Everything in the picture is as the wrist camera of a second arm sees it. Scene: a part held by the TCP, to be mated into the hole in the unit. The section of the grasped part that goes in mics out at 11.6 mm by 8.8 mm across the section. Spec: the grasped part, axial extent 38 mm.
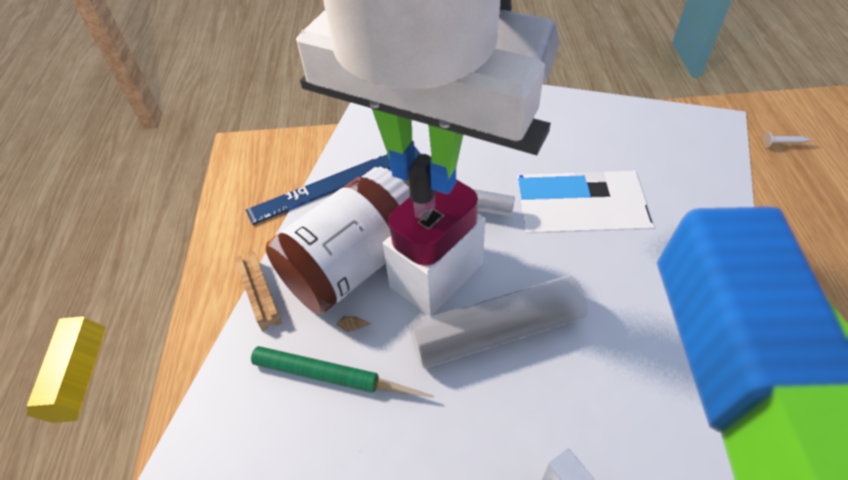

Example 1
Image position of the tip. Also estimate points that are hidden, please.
(425, 211)
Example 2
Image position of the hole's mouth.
(430, 218)
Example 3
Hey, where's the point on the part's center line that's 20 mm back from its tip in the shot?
(423, 186)
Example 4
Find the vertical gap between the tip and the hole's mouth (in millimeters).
4.2
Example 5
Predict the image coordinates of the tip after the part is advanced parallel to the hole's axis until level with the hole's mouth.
(425, 216)
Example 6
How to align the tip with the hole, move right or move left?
right
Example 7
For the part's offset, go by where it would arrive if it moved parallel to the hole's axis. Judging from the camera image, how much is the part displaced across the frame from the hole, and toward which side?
2.8 mm toward the left
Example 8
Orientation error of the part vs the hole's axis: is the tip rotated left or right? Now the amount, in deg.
0.0°
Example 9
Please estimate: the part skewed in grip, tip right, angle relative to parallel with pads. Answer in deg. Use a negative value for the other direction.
0.0
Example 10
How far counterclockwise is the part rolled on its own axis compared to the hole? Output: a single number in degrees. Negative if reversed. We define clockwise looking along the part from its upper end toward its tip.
15.5
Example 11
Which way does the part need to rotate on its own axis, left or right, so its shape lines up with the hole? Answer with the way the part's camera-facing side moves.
left
